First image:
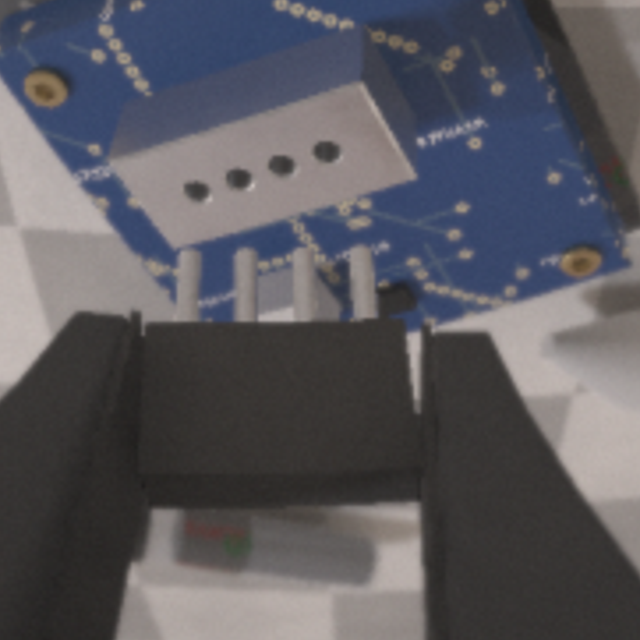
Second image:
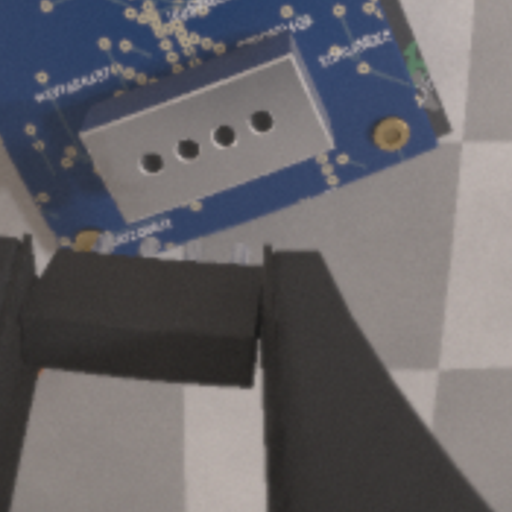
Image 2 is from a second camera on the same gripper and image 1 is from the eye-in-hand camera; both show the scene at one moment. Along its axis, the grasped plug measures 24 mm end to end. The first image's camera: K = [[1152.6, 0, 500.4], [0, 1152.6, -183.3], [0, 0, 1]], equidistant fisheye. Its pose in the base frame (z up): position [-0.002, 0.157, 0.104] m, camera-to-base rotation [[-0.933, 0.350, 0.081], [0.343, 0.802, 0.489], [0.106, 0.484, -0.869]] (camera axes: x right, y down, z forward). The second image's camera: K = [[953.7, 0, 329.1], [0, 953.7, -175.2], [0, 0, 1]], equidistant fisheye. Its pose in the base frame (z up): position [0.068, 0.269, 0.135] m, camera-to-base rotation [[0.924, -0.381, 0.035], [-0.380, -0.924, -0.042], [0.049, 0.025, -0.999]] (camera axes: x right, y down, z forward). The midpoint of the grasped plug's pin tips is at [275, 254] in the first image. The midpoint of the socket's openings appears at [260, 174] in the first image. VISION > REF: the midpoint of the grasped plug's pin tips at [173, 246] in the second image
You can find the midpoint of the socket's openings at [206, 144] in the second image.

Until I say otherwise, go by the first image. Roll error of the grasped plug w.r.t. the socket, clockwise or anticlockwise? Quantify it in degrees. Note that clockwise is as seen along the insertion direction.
clockwise, 25°
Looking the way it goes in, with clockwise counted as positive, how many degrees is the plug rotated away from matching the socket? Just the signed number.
+25
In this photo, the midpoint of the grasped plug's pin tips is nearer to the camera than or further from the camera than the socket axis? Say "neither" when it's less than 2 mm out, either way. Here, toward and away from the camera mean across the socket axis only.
nearer
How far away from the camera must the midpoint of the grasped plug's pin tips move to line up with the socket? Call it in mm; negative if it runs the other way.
5.8
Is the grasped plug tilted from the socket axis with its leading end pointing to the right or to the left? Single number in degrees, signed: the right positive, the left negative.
-5
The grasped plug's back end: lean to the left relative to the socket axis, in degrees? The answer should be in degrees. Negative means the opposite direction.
-5
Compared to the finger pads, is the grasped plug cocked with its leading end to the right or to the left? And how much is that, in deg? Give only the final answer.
left, 5°
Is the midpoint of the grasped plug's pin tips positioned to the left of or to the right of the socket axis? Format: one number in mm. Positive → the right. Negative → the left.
2.3
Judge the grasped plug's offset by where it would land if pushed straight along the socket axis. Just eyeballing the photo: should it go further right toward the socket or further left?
It should go further left.
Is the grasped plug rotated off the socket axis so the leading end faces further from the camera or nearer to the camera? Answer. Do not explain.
nearer
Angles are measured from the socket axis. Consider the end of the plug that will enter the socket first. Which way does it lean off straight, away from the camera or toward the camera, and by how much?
Toward the camera, 5°
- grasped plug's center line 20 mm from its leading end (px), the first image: [280, 449]
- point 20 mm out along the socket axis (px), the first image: [242, 320]
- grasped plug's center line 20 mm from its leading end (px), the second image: [141, 332]
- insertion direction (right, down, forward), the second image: [-0.08, -0.10, 0.99]
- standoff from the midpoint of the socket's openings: 16.6 mm
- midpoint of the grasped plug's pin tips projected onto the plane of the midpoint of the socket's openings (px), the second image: [182, 181]
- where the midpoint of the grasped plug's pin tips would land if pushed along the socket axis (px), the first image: [287, 135]
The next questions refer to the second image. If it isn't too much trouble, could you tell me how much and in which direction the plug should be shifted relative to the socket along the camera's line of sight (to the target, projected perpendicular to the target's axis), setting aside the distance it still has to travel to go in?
5.8 mm toward the camera
